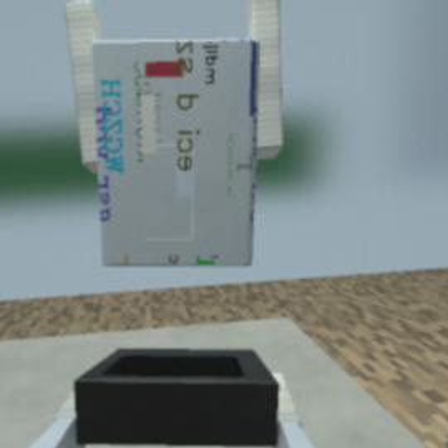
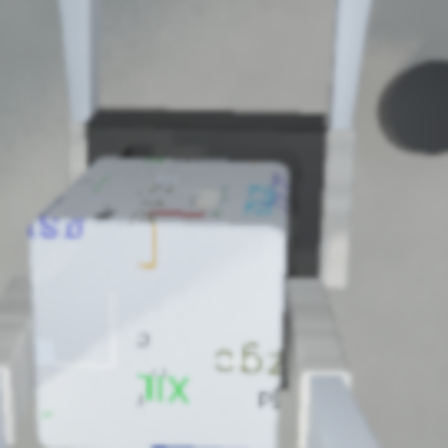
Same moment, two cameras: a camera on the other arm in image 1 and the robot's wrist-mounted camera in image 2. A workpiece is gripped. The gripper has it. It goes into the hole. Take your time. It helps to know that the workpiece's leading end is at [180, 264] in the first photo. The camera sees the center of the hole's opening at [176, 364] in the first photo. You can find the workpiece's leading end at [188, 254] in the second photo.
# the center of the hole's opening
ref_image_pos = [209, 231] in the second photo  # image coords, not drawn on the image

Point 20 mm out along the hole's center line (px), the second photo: [199, 266]
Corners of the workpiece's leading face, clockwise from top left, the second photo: [95, 159], [286, 165], [278, 346], [98, 337]
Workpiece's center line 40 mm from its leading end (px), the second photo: [158, 336]
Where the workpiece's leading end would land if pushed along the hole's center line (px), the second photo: [202, 210]
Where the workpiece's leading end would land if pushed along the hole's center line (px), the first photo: [180, 367]
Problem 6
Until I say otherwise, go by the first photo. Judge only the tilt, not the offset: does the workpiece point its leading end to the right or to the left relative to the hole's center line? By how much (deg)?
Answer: Right, 0.3 deg
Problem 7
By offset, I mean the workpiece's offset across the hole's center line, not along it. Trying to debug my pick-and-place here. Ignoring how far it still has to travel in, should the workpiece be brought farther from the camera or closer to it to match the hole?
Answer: Farther
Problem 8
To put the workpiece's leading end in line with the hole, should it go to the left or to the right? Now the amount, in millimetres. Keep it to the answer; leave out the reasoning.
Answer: Left, 1.1 mm
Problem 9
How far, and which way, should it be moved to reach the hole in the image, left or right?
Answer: 1.1 mm left
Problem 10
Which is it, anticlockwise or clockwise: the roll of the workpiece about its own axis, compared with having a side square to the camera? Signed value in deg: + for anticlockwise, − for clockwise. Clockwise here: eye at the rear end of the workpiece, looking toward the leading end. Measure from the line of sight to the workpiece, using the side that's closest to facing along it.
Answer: -3.0
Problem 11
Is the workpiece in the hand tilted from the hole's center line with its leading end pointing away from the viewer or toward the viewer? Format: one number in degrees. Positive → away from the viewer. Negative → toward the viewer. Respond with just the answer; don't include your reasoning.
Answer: 3.5
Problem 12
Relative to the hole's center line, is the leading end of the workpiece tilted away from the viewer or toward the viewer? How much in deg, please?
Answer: Away, 3.5 deg
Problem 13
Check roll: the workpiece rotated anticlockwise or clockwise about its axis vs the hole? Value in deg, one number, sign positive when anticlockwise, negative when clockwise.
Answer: 0.0
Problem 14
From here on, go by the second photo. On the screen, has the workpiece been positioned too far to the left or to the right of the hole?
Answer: It has been positioned too far to the left.
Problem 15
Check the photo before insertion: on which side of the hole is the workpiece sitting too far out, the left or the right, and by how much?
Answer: The left, 2.5 mm
